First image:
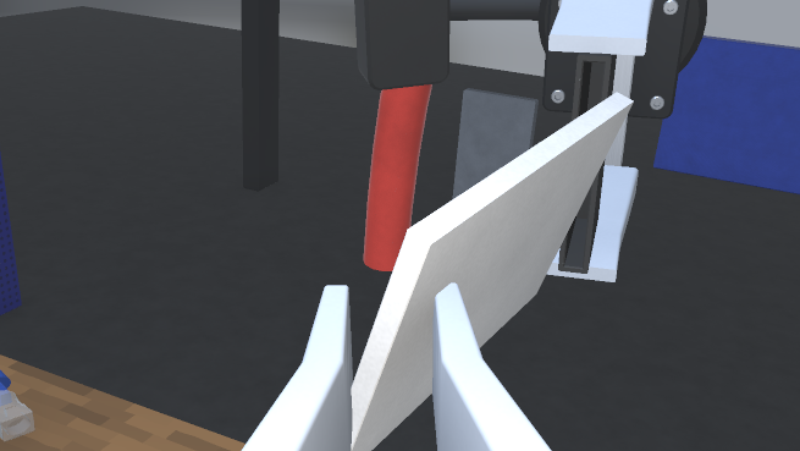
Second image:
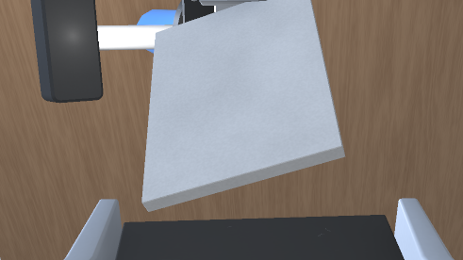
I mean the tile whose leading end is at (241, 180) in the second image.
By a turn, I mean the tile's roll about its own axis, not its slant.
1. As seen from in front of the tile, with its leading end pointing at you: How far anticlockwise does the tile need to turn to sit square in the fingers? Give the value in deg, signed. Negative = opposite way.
-19.9
